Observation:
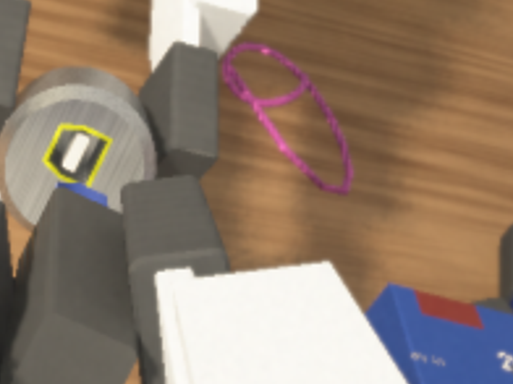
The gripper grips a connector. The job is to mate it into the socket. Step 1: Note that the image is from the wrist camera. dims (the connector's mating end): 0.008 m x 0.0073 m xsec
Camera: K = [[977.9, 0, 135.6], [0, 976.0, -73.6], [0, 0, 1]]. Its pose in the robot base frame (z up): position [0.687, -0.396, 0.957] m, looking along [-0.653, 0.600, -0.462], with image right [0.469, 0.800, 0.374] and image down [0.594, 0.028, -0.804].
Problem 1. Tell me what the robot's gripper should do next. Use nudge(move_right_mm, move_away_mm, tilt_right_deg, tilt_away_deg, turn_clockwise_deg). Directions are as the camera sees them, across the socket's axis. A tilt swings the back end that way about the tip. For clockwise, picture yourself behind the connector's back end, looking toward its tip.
nudge(0.2, 0.1, 0, 0, 0)
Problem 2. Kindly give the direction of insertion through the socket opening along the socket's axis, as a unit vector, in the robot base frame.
[-0.70, 0.56, -0.44]
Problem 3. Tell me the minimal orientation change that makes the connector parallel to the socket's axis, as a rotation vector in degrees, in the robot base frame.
[0, 0, 0]
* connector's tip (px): (72, 209)
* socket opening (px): (75, 153)
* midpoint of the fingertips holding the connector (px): (71, 273)
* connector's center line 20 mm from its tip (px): (70, 265)
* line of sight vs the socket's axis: 16°
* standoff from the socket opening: 29.0 mm
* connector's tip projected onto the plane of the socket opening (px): (74, 153)
